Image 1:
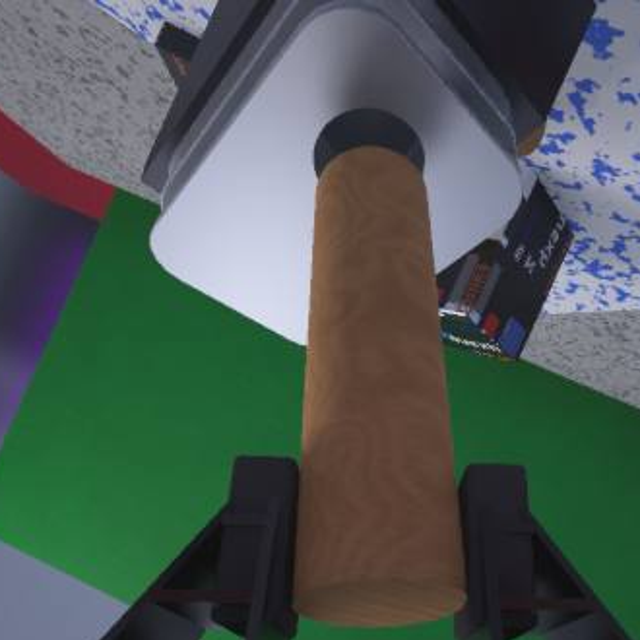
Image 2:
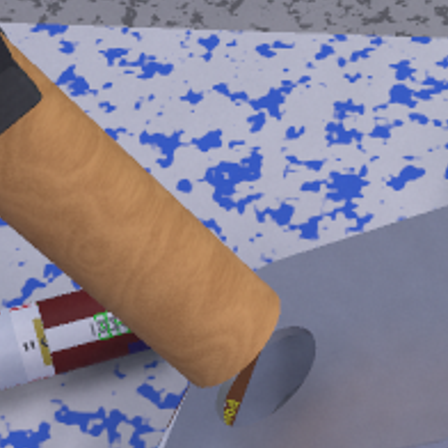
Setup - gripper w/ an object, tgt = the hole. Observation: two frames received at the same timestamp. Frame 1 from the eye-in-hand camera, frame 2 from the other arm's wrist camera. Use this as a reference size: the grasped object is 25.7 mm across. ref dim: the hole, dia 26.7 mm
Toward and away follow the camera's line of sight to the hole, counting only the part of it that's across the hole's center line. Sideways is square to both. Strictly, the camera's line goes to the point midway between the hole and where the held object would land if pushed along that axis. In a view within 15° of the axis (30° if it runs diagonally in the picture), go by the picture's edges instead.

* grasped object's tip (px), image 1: (371, 201)
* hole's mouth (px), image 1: (369, 164)
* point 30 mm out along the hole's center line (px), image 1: (367, 256)
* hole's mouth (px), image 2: (265, 375)
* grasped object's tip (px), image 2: (233, 337)
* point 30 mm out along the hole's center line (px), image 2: (175, 285)
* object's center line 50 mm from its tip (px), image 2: (62, 182)
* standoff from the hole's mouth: 11.8 mm
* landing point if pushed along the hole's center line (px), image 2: (267, 371)
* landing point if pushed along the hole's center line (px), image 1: (372, 168)
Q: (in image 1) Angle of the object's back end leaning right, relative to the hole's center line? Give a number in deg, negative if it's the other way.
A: 1
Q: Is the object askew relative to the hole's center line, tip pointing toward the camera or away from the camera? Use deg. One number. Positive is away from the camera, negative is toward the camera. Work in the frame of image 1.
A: 3
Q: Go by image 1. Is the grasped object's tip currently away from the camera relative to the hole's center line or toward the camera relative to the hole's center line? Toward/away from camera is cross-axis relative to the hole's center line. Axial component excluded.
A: away
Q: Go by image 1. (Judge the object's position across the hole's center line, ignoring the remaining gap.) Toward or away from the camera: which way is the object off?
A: Away from the camera
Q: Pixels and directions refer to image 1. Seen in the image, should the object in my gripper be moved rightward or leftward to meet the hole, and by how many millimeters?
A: Leftward, 0.7 mm
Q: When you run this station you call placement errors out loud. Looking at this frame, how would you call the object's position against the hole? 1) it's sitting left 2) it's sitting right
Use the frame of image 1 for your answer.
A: 2
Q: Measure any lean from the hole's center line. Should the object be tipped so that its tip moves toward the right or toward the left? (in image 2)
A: Its tip should move toward the left.
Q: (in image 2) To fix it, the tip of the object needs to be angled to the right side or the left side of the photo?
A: It needs to be angled to the left side.
